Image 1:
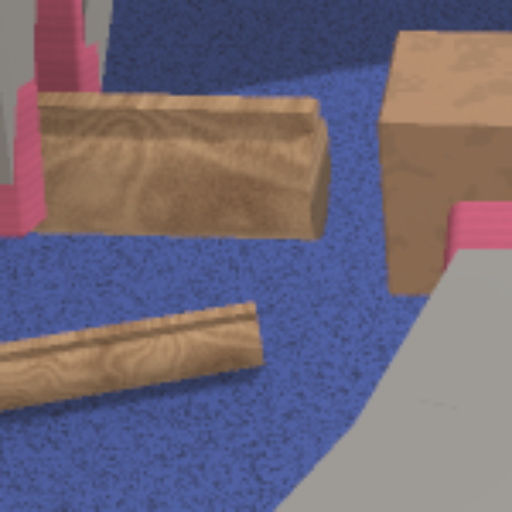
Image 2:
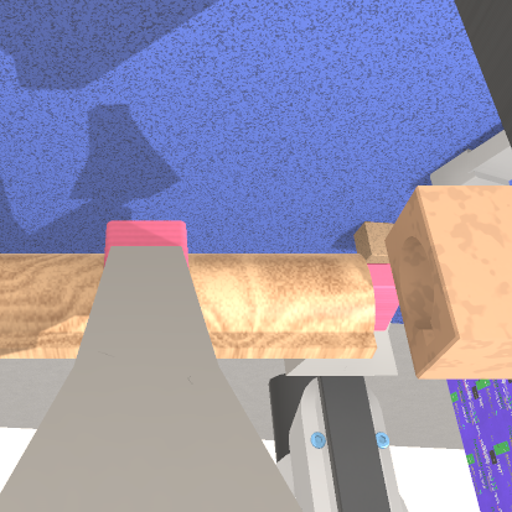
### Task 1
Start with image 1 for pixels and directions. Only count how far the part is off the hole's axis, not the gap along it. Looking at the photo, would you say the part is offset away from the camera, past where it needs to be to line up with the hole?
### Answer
No
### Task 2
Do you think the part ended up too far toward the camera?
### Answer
Yes
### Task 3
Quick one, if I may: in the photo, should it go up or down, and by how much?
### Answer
Up, 2.2 mm
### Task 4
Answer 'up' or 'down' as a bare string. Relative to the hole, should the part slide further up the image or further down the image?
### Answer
up
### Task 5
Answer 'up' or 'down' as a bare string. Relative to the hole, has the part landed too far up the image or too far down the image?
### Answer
down
